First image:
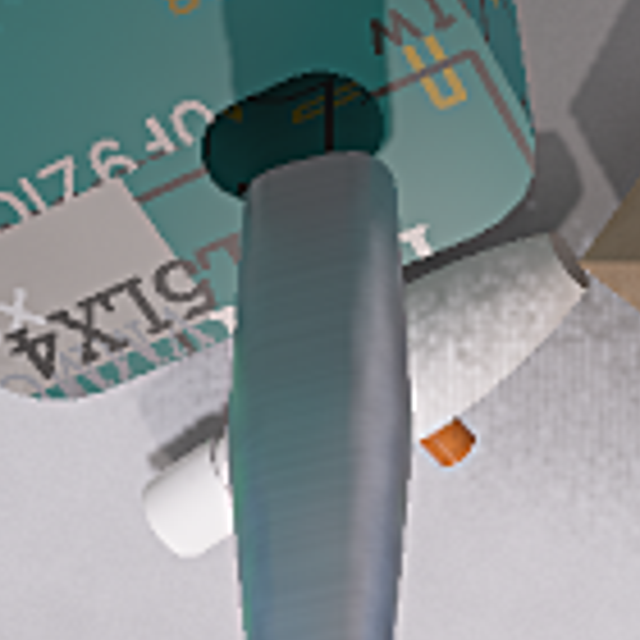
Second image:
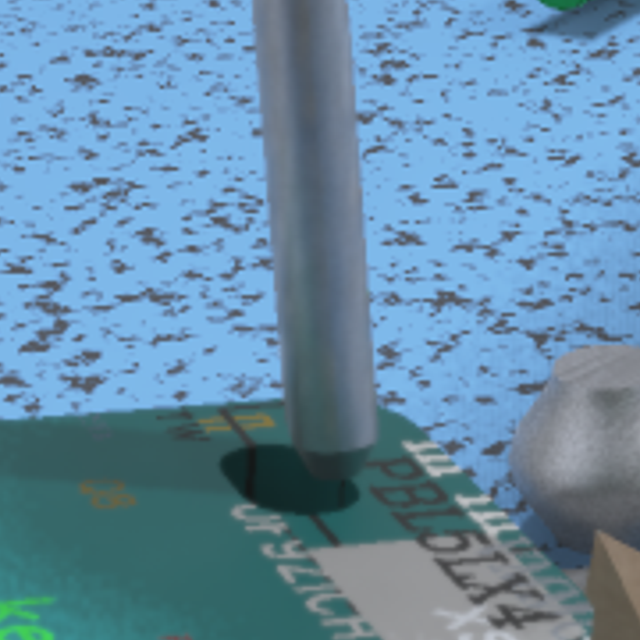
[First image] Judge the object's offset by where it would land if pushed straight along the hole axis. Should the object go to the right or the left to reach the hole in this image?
The left
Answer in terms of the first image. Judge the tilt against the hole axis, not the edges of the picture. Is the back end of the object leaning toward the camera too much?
Yes
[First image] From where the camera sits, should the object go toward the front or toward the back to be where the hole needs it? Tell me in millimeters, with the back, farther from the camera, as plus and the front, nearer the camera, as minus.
-4.0 mm
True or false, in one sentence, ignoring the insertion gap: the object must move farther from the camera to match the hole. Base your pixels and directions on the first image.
False, it must not move farther from the camera.
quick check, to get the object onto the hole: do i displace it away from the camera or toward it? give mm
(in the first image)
toward the camera, 4.0 mm
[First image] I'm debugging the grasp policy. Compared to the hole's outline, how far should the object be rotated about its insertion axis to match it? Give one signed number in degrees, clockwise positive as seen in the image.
-12.9°
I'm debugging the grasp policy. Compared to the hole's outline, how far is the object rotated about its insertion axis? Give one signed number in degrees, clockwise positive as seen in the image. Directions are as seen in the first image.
12.9°
